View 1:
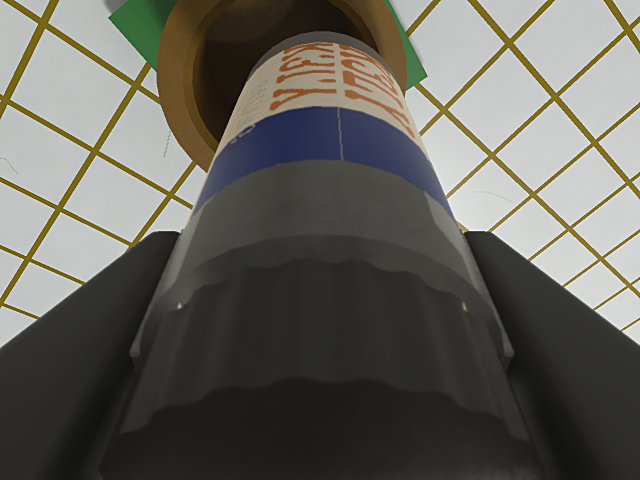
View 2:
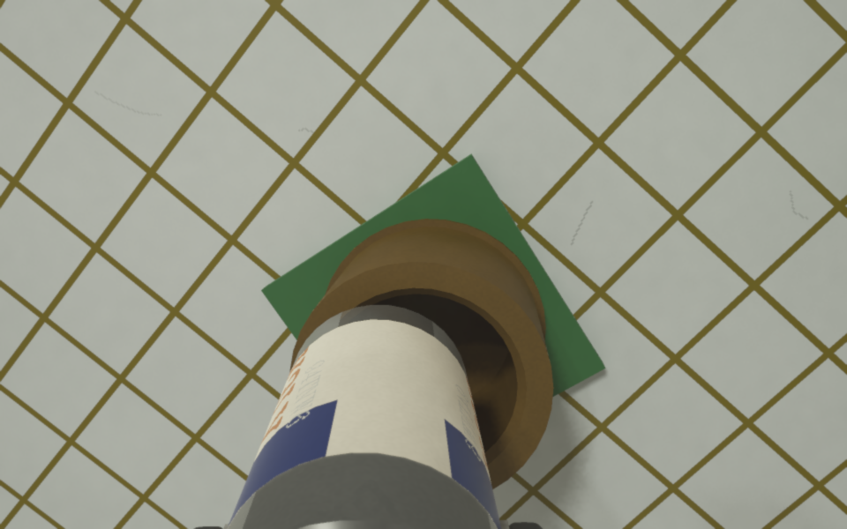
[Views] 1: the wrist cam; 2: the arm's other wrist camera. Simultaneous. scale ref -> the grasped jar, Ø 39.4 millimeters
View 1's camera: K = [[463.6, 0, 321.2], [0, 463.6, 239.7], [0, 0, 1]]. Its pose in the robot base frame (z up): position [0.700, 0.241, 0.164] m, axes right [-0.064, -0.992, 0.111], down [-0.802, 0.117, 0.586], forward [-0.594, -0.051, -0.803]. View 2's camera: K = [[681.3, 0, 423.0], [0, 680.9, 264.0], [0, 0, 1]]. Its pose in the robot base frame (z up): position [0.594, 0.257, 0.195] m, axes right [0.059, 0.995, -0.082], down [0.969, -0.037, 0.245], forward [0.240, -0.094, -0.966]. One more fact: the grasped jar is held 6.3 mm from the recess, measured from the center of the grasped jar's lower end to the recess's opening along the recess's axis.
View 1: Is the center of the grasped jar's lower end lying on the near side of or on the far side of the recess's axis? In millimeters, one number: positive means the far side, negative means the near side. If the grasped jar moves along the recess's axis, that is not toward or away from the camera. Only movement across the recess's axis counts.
5.3

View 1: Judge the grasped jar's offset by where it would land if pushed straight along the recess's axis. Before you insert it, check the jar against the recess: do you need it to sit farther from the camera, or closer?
Closer

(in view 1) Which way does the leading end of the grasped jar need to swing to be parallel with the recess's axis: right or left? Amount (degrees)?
6 deg left

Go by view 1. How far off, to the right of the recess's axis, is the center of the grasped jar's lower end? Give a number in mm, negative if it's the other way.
7.6
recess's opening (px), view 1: [285, 92]
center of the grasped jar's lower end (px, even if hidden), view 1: [321, 114]
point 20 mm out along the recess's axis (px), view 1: [289, 122]
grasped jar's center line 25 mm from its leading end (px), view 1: [321, 160]
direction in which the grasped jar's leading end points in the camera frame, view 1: [0.00, -0.59, 0.81]
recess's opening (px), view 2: [419, 390]
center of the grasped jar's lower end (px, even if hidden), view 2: [379, 385]
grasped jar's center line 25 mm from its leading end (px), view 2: [375, 439]
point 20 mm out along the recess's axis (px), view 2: [410, 430]
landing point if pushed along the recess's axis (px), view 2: [383, 374]
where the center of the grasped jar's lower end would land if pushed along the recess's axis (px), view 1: [319, 105]

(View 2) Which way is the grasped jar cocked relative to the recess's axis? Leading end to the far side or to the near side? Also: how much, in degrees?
2 deg to the far side

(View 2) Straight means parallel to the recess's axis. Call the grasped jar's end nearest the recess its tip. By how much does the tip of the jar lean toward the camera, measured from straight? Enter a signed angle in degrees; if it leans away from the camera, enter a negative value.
-2°
